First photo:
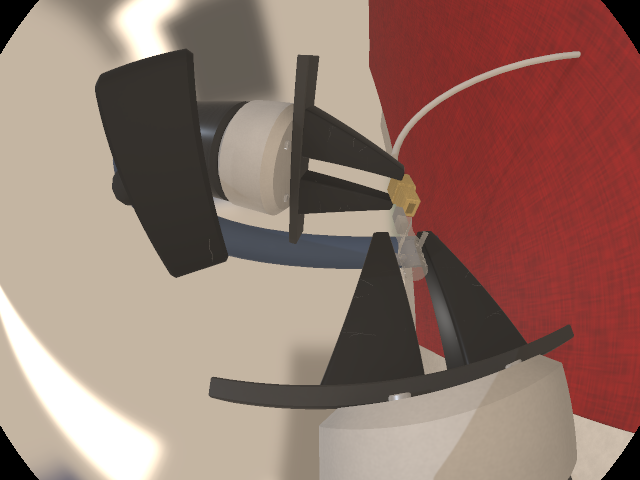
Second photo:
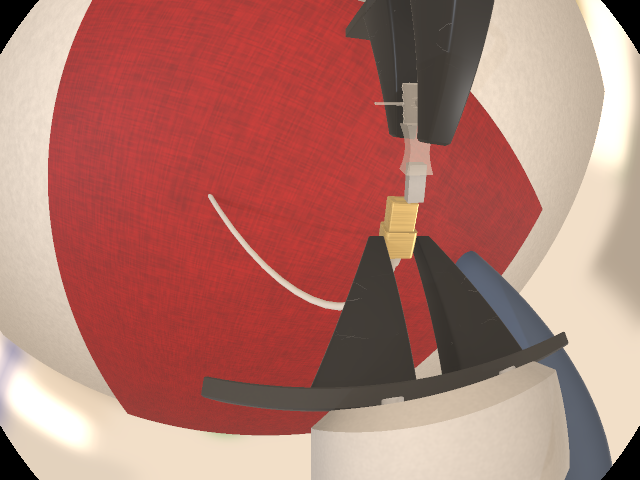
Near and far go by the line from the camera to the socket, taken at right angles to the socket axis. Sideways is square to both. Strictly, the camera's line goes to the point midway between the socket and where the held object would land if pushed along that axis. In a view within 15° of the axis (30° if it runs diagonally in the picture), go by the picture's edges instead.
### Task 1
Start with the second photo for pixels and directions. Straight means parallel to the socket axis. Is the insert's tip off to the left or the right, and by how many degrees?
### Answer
The right, 3°
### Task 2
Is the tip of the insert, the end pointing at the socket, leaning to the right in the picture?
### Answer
Yes
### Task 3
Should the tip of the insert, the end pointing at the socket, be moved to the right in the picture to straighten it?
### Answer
No
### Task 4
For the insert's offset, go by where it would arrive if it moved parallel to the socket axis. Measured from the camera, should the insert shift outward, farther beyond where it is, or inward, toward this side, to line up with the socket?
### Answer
Outward
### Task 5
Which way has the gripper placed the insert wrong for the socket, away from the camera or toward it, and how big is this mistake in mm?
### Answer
Toward the camera, 7 mm.
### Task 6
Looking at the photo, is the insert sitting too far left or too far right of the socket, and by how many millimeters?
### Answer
Too far right, 4 mm
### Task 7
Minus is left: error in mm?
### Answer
4 mm
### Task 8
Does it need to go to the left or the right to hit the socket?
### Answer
left
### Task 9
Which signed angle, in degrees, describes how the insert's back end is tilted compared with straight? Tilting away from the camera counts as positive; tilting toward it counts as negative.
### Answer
-7°
